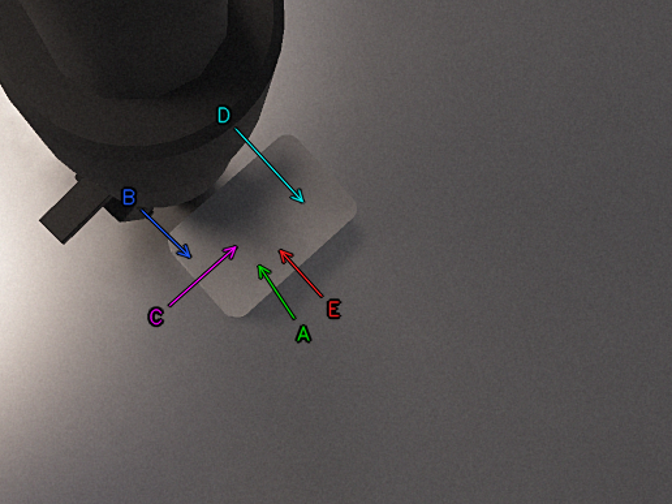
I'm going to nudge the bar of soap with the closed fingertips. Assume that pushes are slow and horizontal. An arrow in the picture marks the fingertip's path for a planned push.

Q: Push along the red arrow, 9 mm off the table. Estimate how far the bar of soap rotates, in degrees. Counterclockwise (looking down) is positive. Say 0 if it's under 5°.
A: 0
